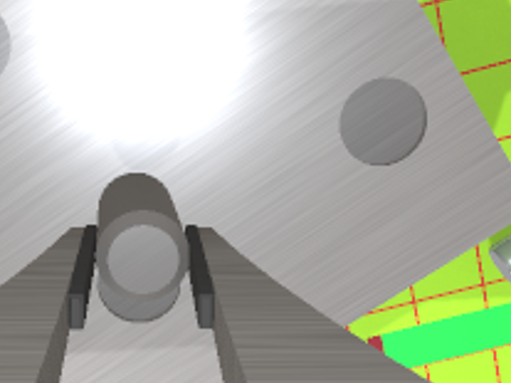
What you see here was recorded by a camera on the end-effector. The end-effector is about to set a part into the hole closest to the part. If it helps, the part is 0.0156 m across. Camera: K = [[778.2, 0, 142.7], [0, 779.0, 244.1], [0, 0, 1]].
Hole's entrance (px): (139, 283)
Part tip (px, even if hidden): (135, 207)
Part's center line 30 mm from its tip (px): (141, 245)
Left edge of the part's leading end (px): (107, 207)
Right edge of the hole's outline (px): (180, 283)
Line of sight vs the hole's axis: 17°
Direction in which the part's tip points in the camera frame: [-0.04, -0.26, 0.96]
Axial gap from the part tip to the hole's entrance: 7.6 mm
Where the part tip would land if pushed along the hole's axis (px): (135, 200)

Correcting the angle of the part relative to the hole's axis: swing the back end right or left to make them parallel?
Left

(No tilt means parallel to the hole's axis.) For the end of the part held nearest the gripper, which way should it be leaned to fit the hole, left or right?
left

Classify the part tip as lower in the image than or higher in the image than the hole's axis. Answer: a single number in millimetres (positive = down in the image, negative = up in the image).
-19.2

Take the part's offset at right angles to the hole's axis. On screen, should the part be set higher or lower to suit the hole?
lower
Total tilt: 2°
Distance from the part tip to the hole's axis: 19.2 mm
